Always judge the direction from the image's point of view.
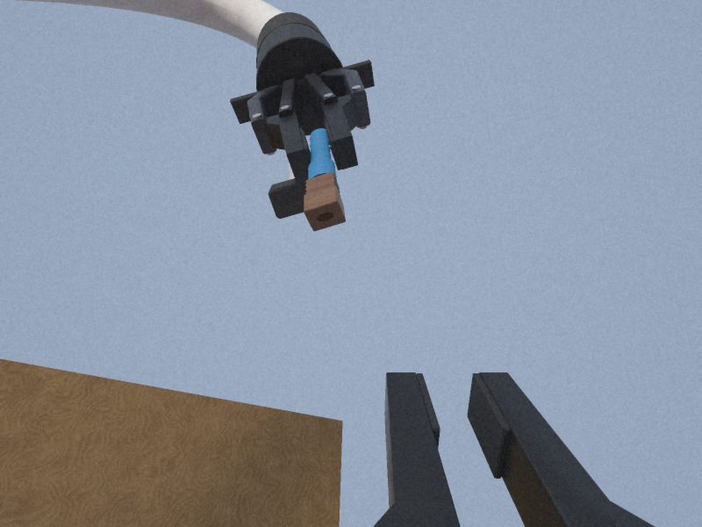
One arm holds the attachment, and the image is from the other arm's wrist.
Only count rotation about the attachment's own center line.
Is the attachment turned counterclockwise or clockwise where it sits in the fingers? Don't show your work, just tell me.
Counterclockwise
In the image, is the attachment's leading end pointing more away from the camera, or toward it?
Toward
